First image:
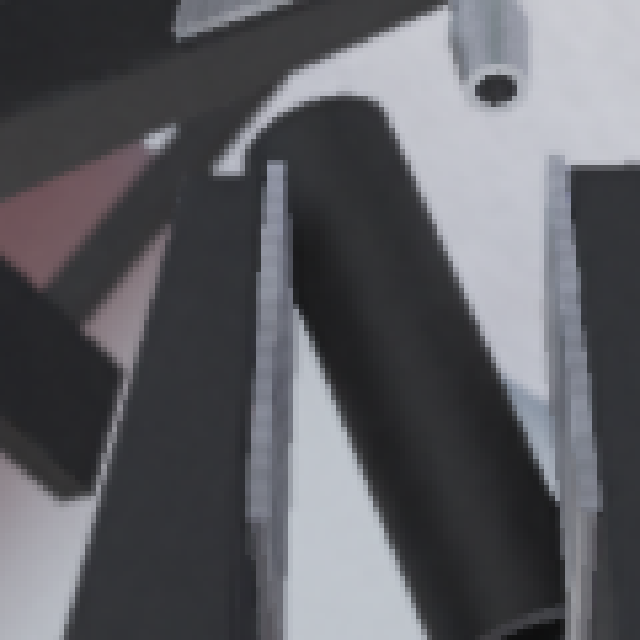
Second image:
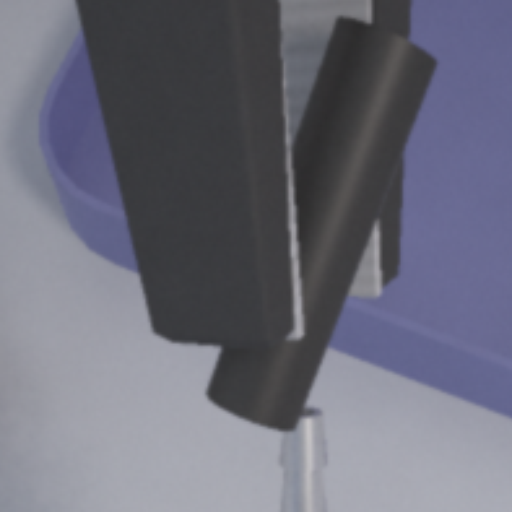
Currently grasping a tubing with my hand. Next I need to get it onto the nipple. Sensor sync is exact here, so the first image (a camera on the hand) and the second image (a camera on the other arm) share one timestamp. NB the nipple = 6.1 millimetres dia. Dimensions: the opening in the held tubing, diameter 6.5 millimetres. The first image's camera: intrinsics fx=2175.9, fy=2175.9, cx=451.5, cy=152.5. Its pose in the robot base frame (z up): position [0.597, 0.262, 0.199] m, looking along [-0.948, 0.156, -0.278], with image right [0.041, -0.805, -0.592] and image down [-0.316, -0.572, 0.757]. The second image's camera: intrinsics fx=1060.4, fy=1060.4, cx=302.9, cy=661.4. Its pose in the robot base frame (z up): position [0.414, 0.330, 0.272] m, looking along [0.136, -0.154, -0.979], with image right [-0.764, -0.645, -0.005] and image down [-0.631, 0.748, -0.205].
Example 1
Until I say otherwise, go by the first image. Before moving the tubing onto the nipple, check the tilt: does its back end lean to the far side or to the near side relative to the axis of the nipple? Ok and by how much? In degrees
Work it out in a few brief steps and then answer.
If it were straight, the tubing would be seen about 43° from end-on
It's seen about 60° from end-on
Its back end leans 60 - 43 = 17° to the far side, so its leading end points to the near side
Answer: 17° to the far side
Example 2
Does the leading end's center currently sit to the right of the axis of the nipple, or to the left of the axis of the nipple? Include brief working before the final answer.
Leading end at x=314, y=138, nipple at x=496, y=89
Gap along the axis ≈ 3.5 mm
Pushed straight on, it lands at x=312, y=105
Its miss has a component of 184.4 px left
Scale that way ≈ 14.03 px/mm
Offset = 184.4 / 14.03 = 13.1 mm
Answer: left
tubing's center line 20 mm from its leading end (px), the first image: x=414, y=382
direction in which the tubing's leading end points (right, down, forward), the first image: [-0.36, -0.80, 0.48]
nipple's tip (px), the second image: x=303, y=412
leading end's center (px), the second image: x=250, y=413
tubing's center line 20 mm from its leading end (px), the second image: x=316, y=233
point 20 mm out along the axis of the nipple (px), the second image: x=303, y=239
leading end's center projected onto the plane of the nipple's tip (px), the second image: x=251, y=443
